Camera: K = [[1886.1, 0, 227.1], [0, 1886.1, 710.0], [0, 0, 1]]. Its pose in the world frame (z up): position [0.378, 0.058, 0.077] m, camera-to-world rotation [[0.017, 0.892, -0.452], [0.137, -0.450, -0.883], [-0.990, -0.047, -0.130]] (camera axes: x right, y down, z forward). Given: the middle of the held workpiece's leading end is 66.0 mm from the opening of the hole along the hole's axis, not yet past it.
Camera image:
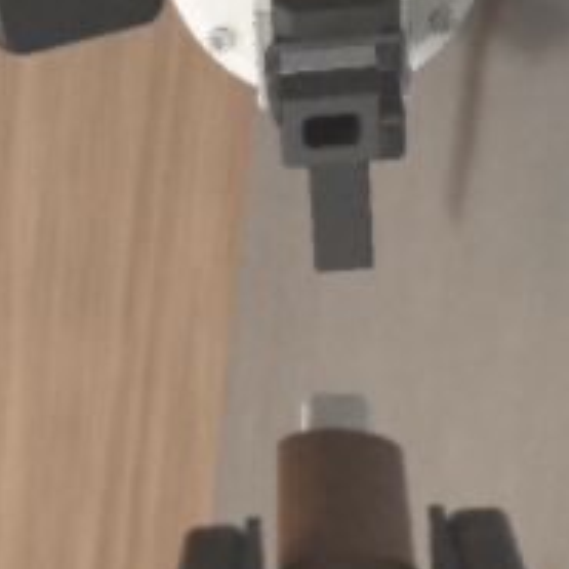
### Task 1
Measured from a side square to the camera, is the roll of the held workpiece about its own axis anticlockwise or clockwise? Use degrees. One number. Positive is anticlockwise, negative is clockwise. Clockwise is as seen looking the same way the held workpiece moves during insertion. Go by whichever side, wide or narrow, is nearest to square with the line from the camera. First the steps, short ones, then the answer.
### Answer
Across its leading end, its midline runs from (310,402) to (363,406)
Square to the camera, that would run from (310,406) to (363,402)
So it's rolled about 9° clockwise
=> -9
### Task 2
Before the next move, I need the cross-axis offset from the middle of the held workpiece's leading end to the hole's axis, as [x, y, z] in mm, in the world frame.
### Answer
[-1.9, 4.1, -0.6]
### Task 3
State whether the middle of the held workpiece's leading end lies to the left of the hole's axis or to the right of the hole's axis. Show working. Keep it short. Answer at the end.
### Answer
Leading end at (337,404), hole at (332,131)
Gap along the axis ≈ 66.0 mm
Pushed straight in, it lands at (322,164)
Its miss has a component of 12.1 px to the left
Scale that way ≈ 7.74 px/mm
Offset = 12.1 / 7.74 = 1.6 mm
=> Left
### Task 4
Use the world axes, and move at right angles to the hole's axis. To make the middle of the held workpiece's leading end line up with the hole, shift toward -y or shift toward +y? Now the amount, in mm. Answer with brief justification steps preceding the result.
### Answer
Move to the right ≈ 1.6 mm, along [-0.01, 0.23, -0.97]
Move away from the viewer ≈ -4.2 mm, along [0.44, -0.87, -0.21]
y: 1.6 × 0.23 + -4.2 × -0.87 = 4.0 mm
=> +y, 4.0 mm
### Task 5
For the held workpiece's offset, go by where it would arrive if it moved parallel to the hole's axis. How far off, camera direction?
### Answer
4.2 mm too far from the camera.
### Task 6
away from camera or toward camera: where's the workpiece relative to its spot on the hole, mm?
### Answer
away from camera, 4.2 mm
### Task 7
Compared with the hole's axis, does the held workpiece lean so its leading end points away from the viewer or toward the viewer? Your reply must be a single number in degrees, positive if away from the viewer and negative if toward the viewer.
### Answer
0
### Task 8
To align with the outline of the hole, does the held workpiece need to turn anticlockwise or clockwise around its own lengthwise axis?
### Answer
Anticlockwise
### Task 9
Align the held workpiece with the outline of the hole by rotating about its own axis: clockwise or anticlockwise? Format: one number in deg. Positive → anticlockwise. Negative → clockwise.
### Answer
9
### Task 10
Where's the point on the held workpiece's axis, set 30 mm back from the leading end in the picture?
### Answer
(346,563)
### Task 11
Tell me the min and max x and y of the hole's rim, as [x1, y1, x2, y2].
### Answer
[302, 114, 363, 148]
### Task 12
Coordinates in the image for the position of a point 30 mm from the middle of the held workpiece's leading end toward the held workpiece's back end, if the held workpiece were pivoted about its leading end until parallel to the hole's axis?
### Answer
(346,563)
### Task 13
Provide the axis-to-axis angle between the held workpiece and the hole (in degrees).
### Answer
0 deg
